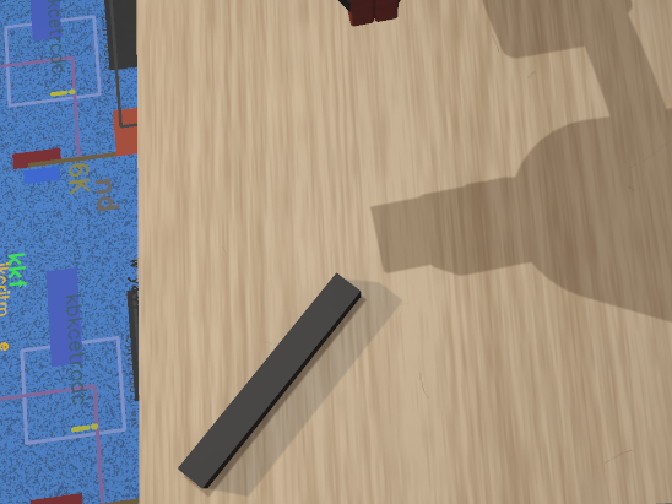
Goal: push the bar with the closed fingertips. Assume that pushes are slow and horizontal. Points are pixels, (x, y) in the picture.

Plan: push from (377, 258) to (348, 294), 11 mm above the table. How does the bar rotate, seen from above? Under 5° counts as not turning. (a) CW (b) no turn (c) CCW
b
